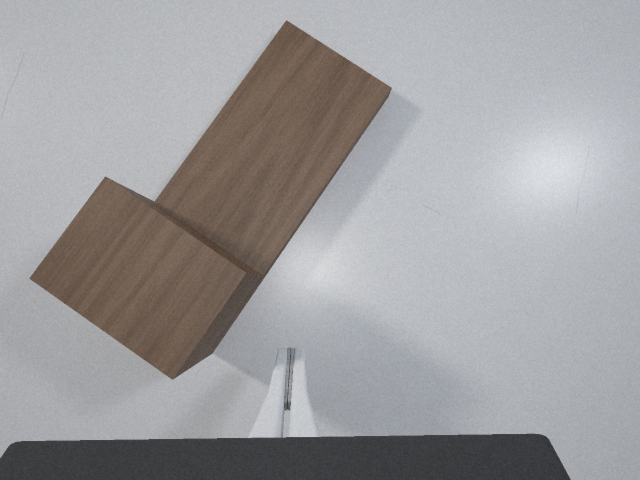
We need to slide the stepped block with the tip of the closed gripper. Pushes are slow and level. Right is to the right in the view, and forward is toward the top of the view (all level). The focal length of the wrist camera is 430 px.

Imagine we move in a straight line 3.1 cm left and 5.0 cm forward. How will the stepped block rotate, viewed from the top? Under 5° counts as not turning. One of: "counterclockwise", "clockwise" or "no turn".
counterclockwise

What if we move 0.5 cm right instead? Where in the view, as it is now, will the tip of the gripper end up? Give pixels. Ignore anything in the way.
(305, 351)

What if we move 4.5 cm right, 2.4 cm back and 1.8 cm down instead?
(402, 403)

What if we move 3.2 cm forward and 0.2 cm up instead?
(291, 267)

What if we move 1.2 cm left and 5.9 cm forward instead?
(262, 196)
